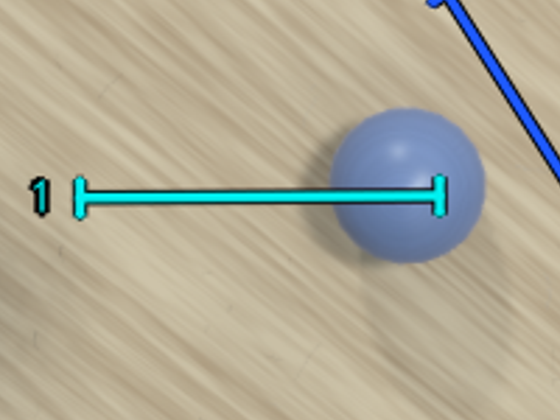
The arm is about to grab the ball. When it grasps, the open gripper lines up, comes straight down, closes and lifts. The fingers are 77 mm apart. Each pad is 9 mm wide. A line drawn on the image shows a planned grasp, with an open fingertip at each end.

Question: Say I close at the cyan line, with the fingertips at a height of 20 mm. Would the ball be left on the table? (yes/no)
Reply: yes
